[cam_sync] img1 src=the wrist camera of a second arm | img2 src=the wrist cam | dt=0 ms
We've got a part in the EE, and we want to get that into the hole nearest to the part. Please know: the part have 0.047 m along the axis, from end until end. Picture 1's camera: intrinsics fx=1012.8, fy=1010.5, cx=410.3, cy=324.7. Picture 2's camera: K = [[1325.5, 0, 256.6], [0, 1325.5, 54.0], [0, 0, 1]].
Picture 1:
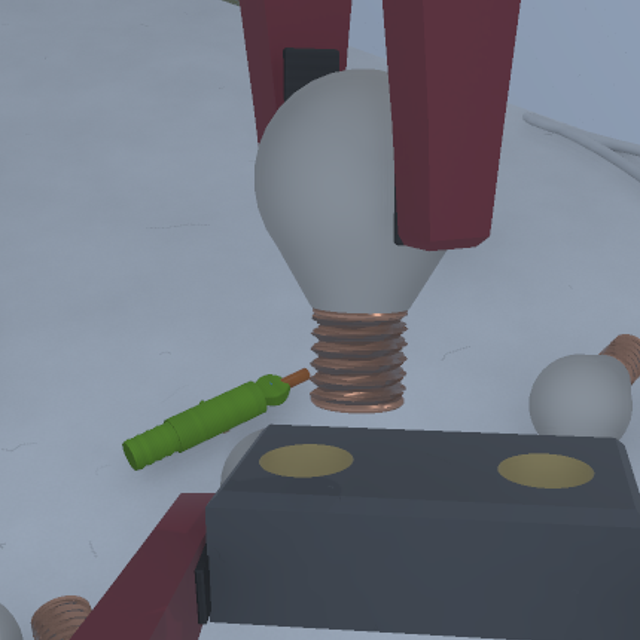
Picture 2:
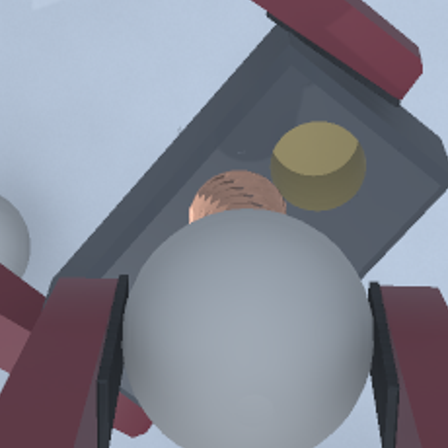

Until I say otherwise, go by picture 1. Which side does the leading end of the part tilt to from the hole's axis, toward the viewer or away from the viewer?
toward

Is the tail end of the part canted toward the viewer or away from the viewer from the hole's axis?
away

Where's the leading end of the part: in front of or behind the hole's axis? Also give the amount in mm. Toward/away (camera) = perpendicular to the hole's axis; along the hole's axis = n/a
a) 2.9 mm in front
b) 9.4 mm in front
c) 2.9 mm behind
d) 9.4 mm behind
b

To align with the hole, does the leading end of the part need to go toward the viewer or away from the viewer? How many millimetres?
9.4 mm away

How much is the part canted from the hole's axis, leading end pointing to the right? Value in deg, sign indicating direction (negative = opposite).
-1.9

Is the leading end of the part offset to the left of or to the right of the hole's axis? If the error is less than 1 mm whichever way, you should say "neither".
right

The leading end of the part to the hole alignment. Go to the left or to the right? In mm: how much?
7.7 mm left

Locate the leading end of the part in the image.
(357, 403)

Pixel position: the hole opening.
(306, 460)

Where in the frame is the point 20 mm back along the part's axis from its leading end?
(361, 264)

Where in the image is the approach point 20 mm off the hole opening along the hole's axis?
(304, 334)

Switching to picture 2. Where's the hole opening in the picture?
(318, 166)

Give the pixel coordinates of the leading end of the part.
(238, 211)

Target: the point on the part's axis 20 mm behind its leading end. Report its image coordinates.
(243, 284)

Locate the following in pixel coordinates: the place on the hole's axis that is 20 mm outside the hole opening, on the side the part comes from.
(325, 222)

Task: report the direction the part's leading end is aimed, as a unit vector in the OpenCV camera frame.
[-0.05, -0.36, 0.93]

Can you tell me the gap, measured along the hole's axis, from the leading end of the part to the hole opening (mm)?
12.0

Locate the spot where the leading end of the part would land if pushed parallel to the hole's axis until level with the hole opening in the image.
(238, 179)

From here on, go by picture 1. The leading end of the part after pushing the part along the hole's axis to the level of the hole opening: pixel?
(357, 481)

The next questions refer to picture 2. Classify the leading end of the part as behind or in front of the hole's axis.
behind
